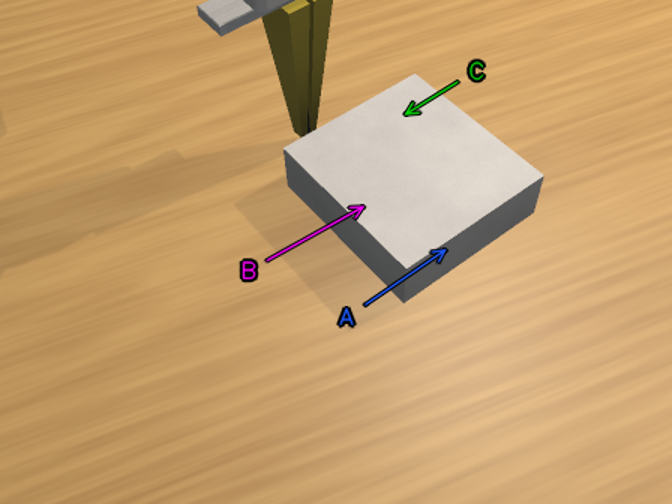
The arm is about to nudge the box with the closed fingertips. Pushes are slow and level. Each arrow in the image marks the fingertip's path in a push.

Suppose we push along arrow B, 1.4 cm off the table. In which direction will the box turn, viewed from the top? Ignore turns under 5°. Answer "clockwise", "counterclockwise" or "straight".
straight

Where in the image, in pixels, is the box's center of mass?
[409, 180]

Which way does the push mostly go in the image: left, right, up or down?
right
